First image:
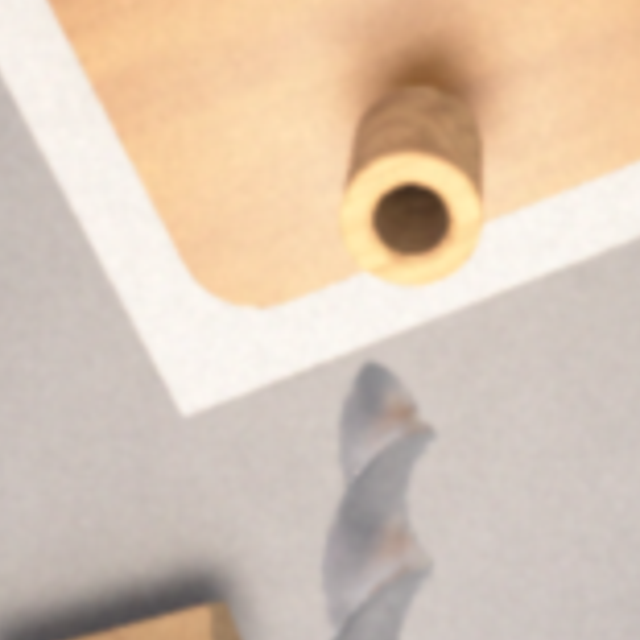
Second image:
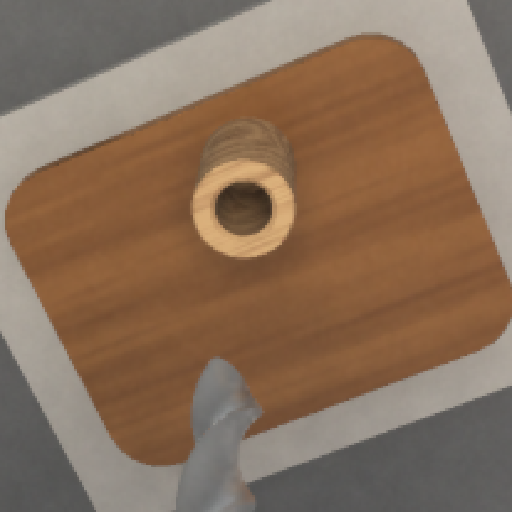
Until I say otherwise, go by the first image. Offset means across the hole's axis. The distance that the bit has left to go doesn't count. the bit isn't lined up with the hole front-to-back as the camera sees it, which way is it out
forward, toward the camera
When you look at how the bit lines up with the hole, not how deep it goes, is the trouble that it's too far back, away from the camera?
No
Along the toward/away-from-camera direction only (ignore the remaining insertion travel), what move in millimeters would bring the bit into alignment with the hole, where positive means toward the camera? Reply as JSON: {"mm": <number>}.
{"mm": -4.6}
